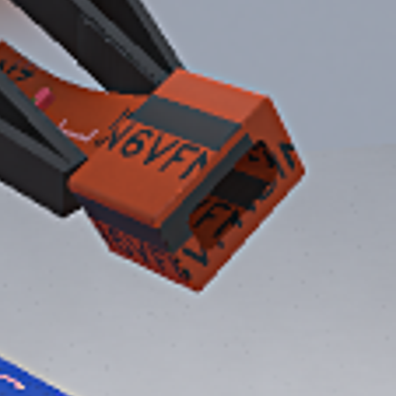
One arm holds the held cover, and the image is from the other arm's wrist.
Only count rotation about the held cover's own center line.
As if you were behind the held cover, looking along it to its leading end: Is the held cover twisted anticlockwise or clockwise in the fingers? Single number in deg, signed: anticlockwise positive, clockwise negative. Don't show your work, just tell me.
-15
